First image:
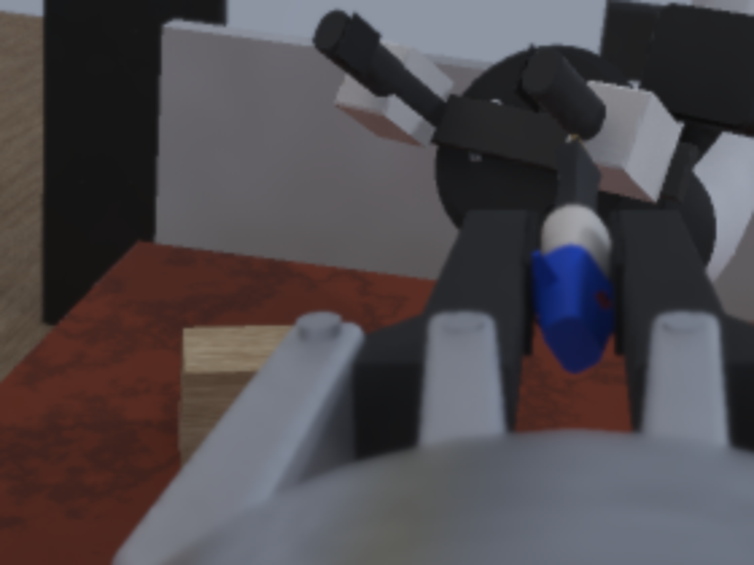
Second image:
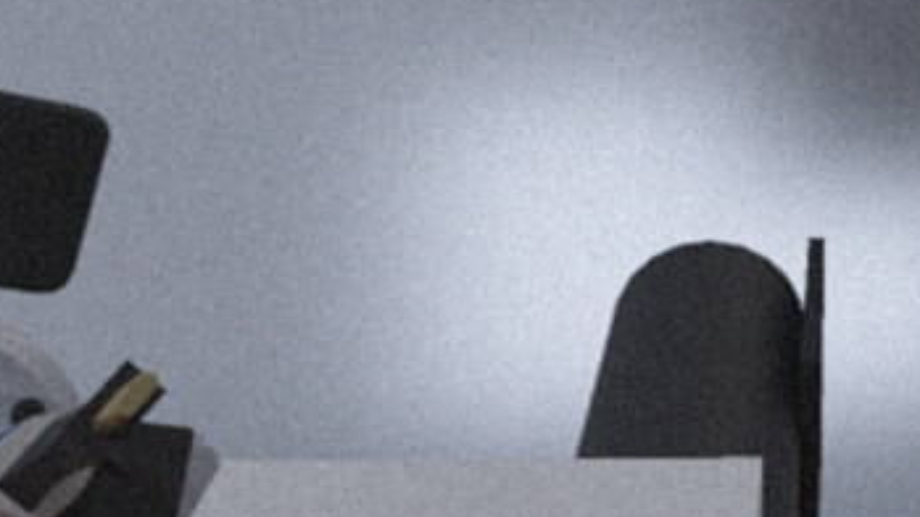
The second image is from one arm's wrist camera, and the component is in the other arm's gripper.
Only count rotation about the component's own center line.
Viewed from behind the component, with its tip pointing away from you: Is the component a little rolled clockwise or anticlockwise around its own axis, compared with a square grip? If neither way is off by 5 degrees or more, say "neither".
Anticlockwise
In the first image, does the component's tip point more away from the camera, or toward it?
Away
